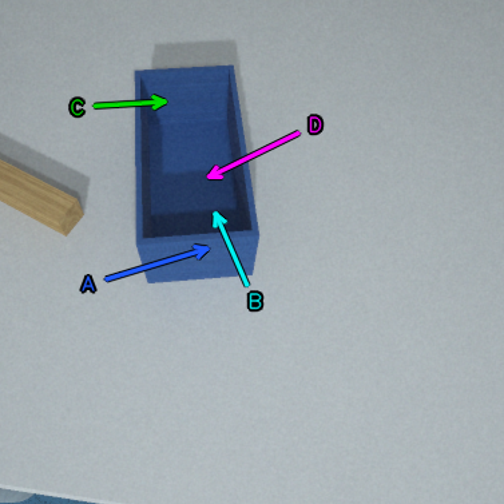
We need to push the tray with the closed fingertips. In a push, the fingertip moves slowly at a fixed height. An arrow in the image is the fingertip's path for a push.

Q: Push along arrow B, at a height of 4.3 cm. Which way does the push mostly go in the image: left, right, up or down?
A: up

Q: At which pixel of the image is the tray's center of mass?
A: (192, 175)

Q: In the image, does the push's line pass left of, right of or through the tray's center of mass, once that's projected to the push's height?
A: Through it

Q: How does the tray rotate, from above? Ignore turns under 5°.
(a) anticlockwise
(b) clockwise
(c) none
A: c
